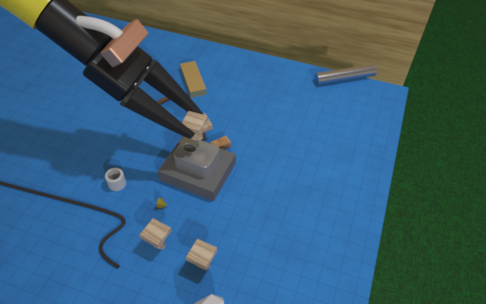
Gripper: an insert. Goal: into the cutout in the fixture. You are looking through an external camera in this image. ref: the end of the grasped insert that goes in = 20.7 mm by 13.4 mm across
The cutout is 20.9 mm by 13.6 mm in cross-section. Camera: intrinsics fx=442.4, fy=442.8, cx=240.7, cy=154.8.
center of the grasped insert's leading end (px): (196, 136)
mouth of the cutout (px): (189, 147)
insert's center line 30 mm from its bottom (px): (194, 122)
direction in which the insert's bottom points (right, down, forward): [0.01, 0.61, 0.79]
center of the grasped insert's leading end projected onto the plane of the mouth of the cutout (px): (196, 143)
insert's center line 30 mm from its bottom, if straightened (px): (194, 122)
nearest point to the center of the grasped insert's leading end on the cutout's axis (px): (188, 140)
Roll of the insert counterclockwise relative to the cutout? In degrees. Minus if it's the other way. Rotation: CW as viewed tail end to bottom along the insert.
4.5
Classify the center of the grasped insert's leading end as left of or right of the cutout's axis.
right
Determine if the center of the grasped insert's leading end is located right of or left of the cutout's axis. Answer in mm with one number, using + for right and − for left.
11.5
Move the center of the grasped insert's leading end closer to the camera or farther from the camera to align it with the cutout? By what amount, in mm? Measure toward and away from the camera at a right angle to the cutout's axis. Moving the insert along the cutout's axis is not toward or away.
closer, 5.8 mm
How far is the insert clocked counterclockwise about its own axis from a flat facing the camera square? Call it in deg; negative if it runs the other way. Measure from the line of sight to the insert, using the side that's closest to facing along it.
-29.1
